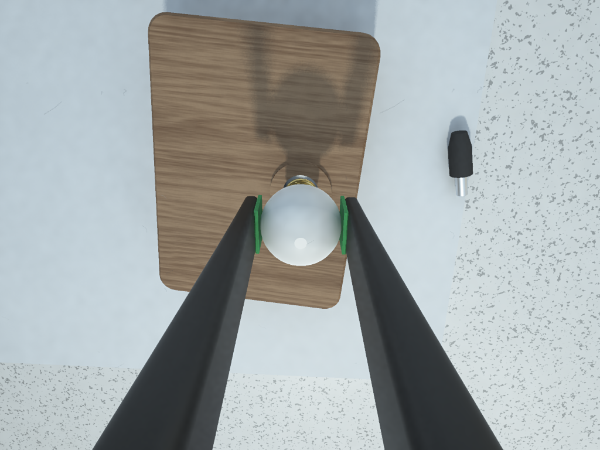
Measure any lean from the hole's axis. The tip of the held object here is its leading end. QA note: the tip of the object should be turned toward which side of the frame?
Right

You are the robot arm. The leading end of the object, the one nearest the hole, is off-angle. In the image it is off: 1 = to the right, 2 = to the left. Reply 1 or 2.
2

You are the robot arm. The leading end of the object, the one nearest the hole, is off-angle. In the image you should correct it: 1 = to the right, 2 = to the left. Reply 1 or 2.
1

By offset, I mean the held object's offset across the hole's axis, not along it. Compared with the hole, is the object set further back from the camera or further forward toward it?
Further forward

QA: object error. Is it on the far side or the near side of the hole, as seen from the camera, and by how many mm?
Near side, 2 mm

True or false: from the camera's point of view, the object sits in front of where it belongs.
True
